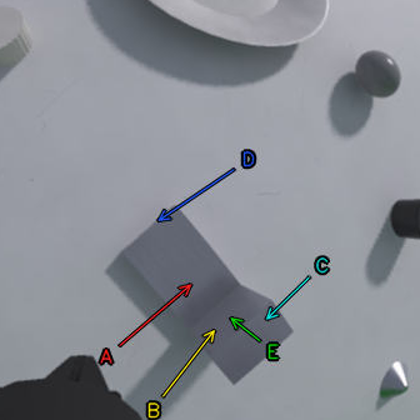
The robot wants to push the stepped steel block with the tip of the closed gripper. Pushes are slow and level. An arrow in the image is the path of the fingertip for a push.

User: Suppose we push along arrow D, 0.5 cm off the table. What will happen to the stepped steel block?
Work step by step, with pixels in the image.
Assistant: The push goes from (233, 169) to (159, 220).
In the image, it goes mostly left.
The center of mass is at (217, 307). Projected to the push's height, it's at (211, 302).
The push's line passes above the center of mass.
Pushing left, above the center of mass, turns it counterclockwise.
Answer: It slides, and turns counterclockwise by about 15° (seen from above).
